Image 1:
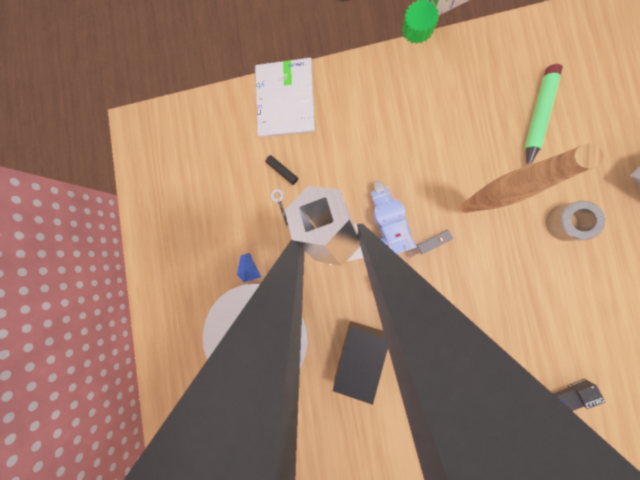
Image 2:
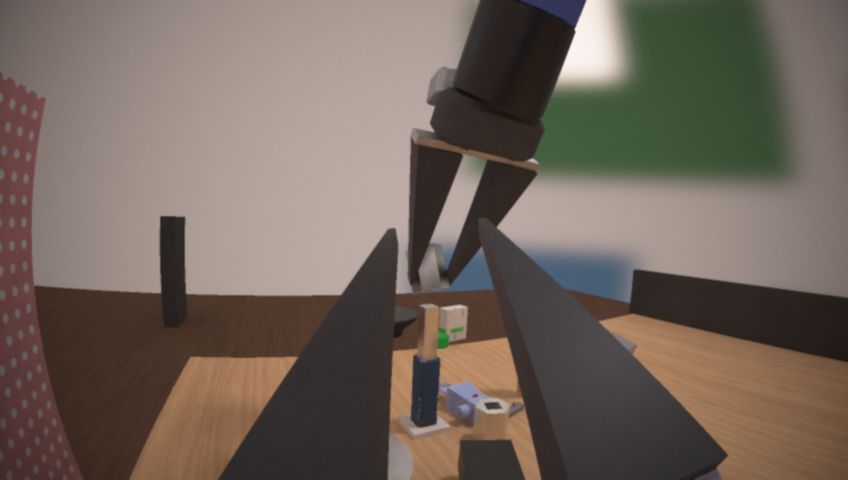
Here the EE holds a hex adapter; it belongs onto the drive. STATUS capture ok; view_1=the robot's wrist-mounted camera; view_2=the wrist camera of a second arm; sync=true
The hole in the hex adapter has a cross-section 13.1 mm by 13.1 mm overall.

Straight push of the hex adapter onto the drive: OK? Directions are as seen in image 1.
Not yet. Tilt the hex adapter's tail end 9° to the right and 16° toward the bottom of the picture, pivoting on its leading end. Turn it 5° clockwise, as seen from its tail end. Move the hex adapter 0.6 mm to the left and 2.6 mm toward the top of the picture. Then push it straight on.
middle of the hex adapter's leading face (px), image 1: x=334, y=241
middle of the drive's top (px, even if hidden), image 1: x=335, y=237
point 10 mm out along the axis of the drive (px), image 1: x=334, y=236
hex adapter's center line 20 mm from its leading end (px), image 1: x=325, y=227
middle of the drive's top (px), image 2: x=429, y=306
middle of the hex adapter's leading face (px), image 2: x=431, y=290
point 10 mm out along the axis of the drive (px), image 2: x=429, y=294
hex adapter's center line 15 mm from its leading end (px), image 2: x=427, y=272
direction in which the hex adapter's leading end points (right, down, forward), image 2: [0.18, 0.96, -0.19]
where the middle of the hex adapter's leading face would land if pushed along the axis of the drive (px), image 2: x=430, y=306
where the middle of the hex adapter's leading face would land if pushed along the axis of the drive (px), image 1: x=336, y=242
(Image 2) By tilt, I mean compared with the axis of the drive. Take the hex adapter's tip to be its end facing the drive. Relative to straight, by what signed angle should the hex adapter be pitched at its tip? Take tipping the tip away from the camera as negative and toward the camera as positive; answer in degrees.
-13°
